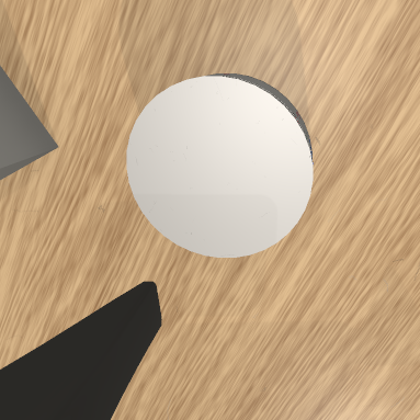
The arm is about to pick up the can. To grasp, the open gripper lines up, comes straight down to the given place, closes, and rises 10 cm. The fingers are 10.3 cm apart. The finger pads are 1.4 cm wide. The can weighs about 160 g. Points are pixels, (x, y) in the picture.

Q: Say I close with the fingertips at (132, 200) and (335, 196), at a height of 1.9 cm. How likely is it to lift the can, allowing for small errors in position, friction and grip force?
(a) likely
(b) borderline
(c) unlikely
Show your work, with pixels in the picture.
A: Way in: clear.
The fingers overlap it by 1.6 cm from their tips.
Width at the pads: 8.1 cm
Once gripped, the pads press on it about 15° from head-on.
Weight: about 160 g
Center of mass: (226, 165), 1.7 cm horizontally from the middle of where it's gripped
The pads can hold that.
Answer: a
